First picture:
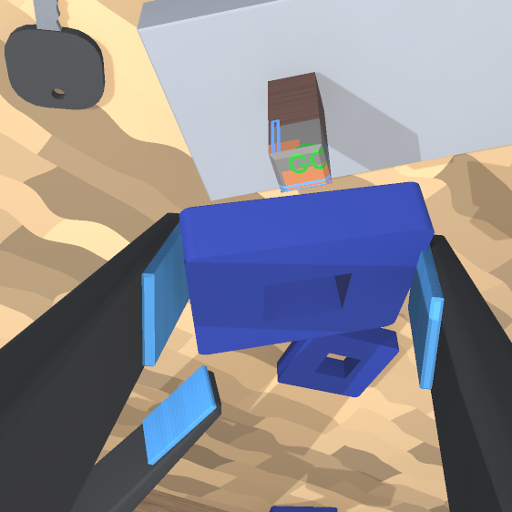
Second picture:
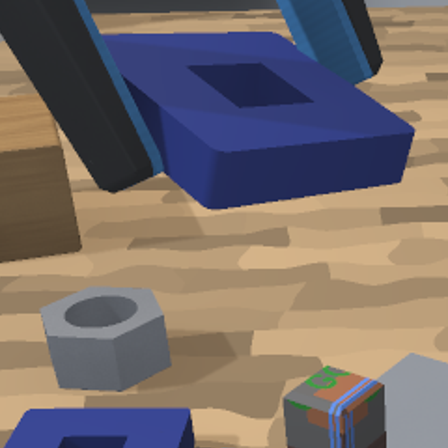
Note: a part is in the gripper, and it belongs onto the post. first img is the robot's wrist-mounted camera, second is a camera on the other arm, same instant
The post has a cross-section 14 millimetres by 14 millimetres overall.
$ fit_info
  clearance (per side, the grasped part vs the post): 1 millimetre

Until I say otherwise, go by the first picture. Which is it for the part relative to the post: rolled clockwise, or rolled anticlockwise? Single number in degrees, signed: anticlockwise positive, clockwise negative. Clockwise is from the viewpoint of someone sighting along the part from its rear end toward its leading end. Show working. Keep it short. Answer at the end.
Across its leading end, its midline runs from (186, 267) to (399, 238)
Matched to the post, that would run from (192, 279) to (401, 225)
So it's rolled about 15° clockwise
So: -15
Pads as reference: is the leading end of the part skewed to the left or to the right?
Left
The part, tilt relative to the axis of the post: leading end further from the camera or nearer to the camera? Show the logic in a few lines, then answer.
If it were straight, the part would be seen about 48° from end-on
It's seen about 62° from end-on
Its rear end leans 62 - 48 = 14° further from the camera, so its leading end points nearer to the camera
So: Nearer
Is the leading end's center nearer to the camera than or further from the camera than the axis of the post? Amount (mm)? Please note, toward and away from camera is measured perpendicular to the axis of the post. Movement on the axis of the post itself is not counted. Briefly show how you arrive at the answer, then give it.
The first picture: leading end at (296, 252), post at (301, 172)
The second picture: leading end at (240, 138), post at (333, 385)
Let g be the gap along the axis, d the offset away from the first picture's camera, and s the offset to the right in the first picture
s ≈ -2.0 mm
In the first picture it looks 15.8 mm out along the axis: 0.66 g + 0.75 d + 0.01 s = 15.8
In the second picture it looks 44.5 mm out along the axis: 0.86 g - 0.38 d + 0.34 s = 44.5
Solving: g = 44.5 mm, d = -18.1 mm
So: Nearer, 18.1 mm
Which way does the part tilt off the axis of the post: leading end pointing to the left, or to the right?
Left
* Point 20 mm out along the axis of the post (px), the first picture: (304, 226)
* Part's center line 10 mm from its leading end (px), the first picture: (305, 298)
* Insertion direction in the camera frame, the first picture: [-0.08, -0.69, 0.72]
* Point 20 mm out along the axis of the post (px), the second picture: (327, 290)
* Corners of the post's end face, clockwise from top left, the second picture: (291, 390), (326, 365), (374, 380), (340, 406)
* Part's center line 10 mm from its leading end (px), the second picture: (250, 84)
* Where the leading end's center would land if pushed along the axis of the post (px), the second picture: (263, 359)
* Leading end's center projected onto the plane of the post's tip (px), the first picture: (290, 117)
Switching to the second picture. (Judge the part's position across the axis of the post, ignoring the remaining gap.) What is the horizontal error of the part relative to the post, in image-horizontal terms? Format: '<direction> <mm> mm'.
left 13.0 mm
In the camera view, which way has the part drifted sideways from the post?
To the left
